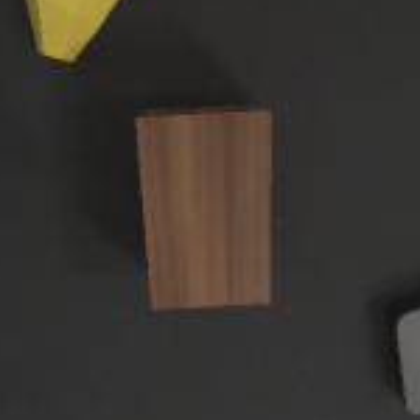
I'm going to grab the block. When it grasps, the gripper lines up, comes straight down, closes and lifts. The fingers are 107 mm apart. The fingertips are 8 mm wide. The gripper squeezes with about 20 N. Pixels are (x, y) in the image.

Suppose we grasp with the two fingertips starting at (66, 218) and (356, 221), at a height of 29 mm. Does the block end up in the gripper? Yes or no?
Yes
